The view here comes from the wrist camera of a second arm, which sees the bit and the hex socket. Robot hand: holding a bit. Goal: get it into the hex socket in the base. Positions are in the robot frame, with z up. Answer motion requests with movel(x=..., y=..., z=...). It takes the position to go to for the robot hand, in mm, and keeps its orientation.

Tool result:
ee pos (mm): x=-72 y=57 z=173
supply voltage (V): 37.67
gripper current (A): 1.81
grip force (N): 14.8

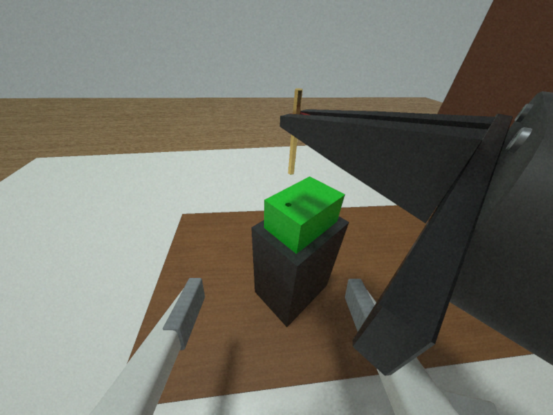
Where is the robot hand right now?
x=-72 y=57 z=173
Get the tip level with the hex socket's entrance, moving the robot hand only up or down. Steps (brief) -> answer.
Now at x=-72 y=57 z=173
Move by x=0 y=0 z=-23
x: -72 + 0 = -72
y: 57 + 0 = 57
z: 173 - 23 = 150
Answer: movel(x=-72, y=57, z=150)
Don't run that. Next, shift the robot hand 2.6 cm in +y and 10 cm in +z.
movel(x=-72, y=83, z=273)
